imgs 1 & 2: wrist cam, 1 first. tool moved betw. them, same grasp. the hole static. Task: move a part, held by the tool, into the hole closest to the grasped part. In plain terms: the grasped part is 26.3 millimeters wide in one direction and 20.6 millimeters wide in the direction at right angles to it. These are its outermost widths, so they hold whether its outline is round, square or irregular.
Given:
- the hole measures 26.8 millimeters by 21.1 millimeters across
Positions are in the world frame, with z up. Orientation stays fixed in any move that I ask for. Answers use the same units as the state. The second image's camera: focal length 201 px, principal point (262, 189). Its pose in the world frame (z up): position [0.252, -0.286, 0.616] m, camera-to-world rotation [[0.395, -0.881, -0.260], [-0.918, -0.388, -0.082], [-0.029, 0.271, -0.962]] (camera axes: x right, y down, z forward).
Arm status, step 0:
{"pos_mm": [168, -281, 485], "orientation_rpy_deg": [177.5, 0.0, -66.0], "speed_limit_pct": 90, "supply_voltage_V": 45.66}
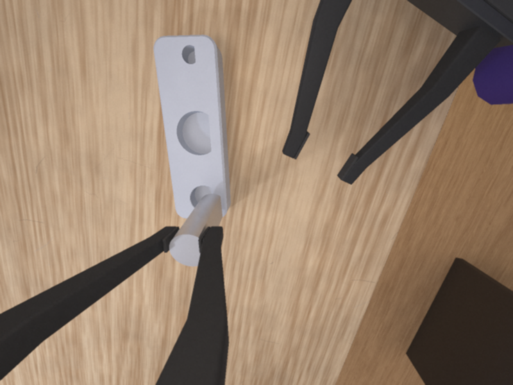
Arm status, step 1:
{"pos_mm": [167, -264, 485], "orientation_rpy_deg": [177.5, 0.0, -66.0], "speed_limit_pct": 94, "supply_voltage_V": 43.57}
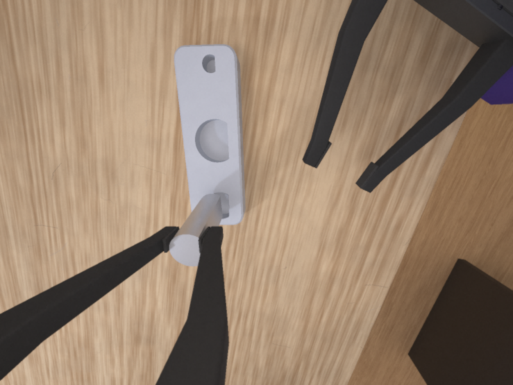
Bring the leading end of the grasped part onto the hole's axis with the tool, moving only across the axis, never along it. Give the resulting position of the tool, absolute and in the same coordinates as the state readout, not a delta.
[166, -269, 485]

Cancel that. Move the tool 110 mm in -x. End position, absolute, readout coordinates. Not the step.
[57, -264, 485]
